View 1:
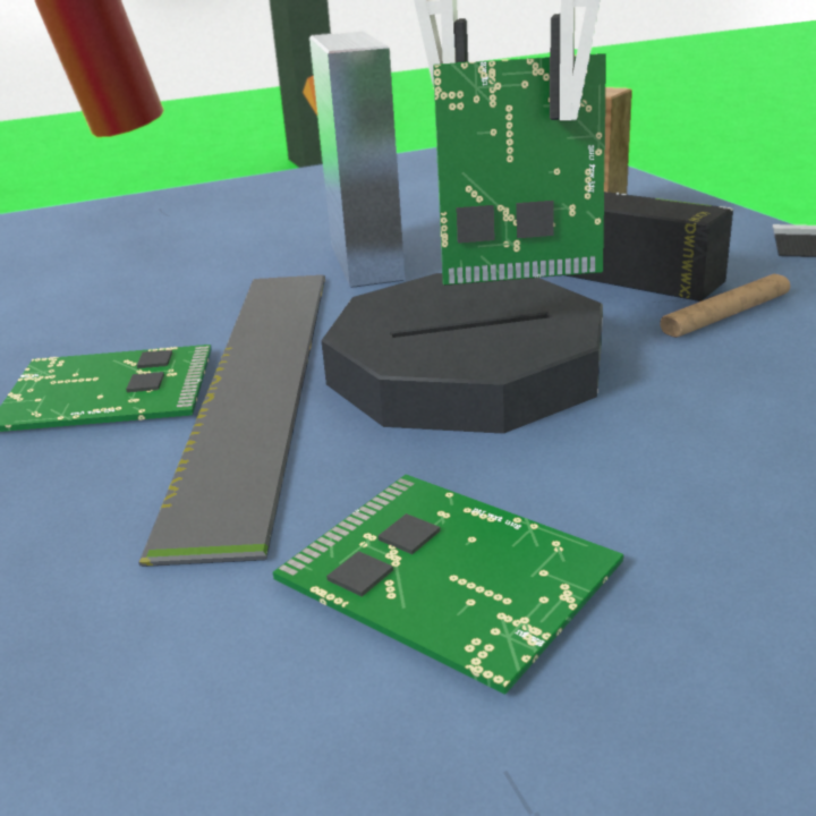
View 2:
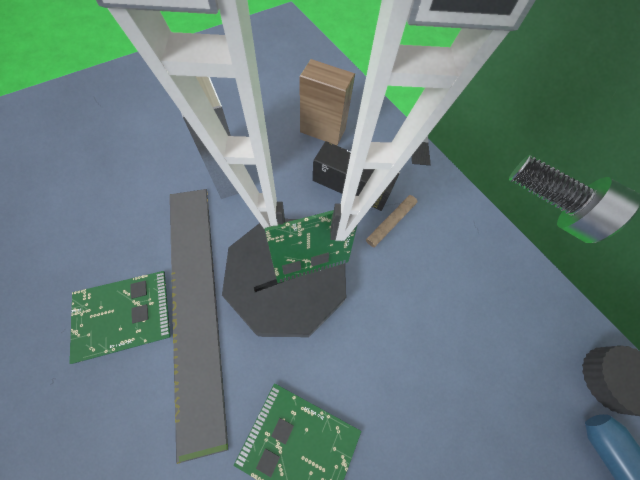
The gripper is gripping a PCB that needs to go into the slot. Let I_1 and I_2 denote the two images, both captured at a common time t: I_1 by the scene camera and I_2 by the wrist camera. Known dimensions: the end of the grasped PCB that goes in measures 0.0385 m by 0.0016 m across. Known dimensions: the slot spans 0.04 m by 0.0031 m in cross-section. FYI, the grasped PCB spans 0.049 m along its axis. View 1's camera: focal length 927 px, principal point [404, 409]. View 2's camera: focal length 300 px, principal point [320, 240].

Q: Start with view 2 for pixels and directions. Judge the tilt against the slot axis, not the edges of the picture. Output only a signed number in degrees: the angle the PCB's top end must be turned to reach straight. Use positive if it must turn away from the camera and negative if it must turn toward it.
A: -7
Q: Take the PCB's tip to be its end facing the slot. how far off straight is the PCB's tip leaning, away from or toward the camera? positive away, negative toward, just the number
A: -7°
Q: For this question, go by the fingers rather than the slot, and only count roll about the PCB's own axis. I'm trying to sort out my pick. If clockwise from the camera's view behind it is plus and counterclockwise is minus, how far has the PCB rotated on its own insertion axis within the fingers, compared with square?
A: -19°
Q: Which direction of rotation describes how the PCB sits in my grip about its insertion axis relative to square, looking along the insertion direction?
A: Counterclockwise
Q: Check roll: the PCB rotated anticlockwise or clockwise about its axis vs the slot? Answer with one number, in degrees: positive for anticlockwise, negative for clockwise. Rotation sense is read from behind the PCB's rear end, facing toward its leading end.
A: -4
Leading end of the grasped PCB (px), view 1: [523, 278]
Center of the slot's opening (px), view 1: [471, 324]
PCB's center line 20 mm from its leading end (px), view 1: [521, 193]
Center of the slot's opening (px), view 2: [289, 276]
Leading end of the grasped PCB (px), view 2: [313, 271]
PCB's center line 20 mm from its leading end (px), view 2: [313, 252]
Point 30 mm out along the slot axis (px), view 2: [286, 257]
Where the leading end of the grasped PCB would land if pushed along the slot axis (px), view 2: [312, 278]
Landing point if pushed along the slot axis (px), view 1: [523, 327]
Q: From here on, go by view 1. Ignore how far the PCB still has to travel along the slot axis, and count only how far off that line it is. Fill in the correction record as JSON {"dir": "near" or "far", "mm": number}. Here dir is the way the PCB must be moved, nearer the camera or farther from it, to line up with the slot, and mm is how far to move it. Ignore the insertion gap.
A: {"dir": "far", "mm": 2}
